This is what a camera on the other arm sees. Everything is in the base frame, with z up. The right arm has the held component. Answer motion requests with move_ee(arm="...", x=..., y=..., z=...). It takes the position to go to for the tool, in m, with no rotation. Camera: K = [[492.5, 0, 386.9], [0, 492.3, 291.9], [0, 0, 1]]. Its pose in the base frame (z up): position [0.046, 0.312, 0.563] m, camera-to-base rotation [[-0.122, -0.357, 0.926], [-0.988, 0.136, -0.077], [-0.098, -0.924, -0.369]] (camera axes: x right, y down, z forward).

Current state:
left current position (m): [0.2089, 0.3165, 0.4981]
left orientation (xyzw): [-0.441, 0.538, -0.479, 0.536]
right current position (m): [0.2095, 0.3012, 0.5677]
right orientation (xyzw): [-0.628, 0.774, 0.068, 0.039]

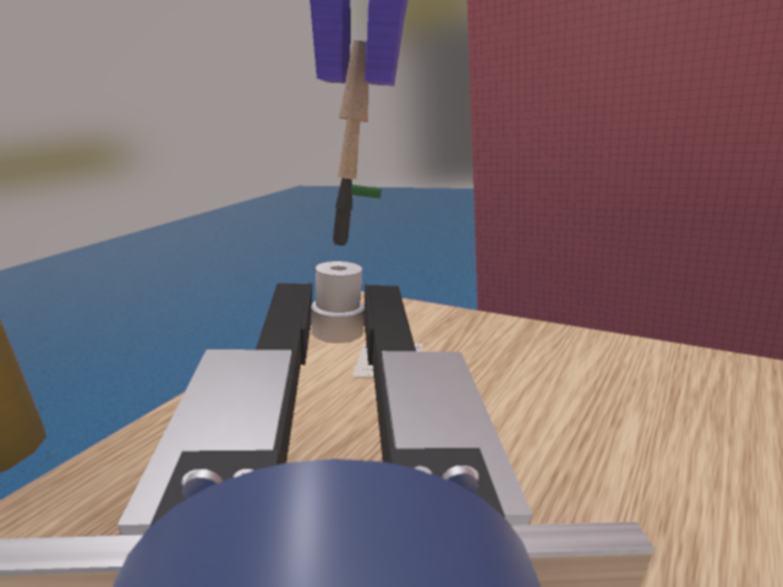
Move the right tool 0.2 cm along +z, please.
move_ee(arm="right", x=0.2095, y=0.3012, z=0.5697)
